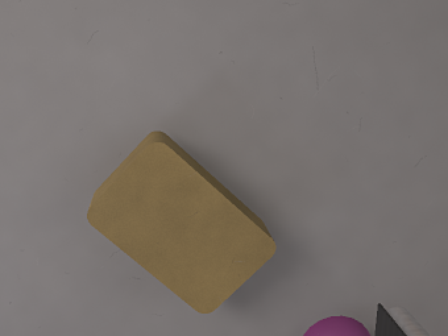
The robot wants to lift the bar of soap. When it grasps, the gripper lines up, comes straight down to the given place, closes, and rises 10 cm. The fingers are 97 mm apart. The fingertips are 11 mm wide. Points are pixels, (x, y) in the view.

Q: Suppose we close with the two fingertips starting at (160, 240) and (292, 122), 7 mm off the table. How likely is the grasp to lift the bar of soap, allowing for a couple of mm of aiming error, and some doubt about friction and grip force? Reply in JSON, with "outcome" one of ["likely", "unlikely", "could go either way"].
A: {"outcome": "unlikely"}
